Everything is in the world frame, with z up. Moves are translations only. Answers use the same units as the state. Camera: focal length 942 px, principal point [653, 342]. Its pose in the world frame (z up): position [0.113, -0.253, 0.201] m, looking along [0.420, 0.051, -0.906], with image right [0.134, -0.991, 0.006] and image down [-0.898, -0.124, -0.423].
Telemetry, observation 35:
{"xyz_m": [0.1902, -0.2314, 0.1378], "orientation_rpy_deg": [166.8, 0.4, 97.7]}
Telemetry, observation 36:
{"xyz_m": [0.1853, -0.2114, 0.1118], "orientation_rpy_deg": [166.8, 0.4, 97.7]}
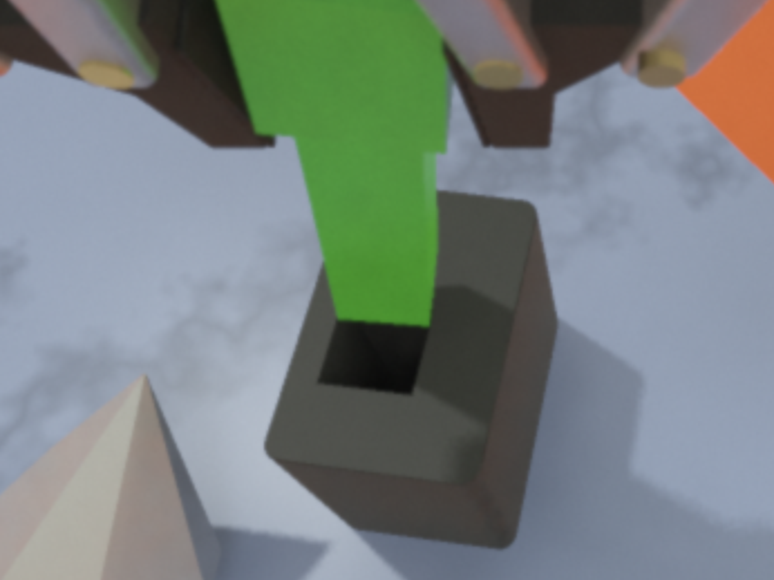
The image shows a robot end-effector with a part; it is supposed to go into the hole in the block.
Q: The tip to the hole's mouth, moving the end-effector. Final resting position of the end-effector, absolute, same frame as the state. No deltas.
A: [0.1774, -0.2088, 0.1021]
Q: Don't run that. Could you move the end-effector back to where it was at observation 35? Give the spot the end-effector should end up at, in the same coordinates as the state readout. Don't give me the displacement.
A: [0.1902, -0.2314, 0.1378]
